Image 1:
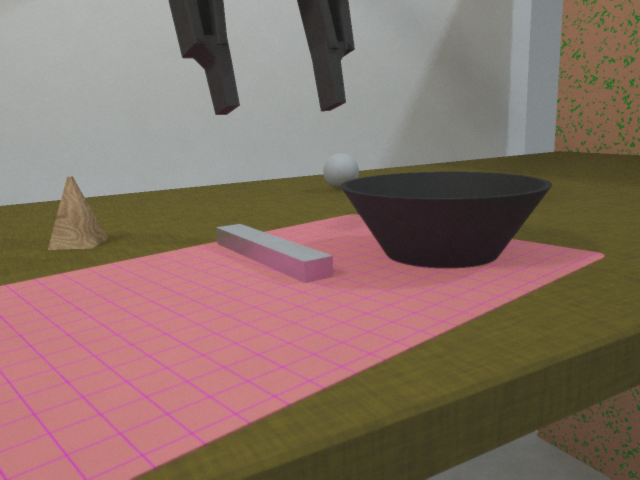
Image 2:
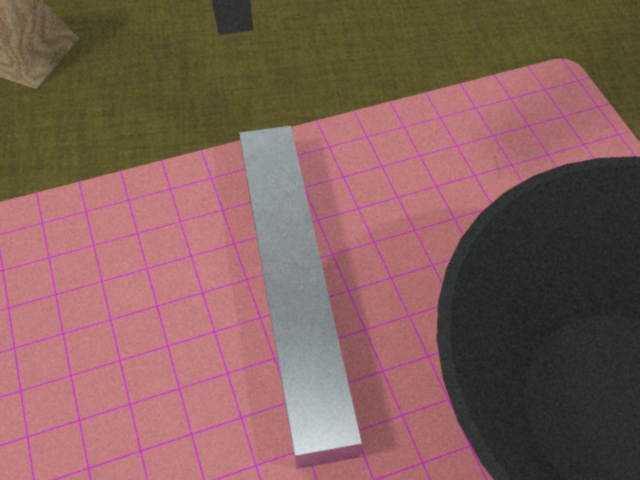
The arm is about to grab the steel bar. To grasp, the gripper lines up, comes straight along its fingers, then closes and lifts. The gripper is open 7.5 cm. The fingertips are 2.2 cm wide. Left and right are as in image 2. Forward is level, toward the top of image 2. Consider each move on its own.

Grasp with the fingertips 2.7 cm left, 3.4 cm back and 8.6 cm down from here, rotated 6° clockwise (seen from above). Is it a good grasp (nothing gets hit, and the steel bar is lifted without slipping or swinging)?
Yes

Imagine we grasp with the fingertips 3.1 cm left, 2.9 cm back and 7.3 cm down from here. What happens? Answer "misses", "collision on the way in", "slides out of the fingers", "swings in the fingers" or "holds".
misses

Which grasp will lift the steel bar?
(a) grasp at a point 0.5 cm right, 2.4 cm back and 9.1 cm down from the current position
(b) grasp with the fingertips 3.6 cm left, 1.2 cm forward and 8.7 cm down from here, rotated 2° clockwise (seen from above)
(b)
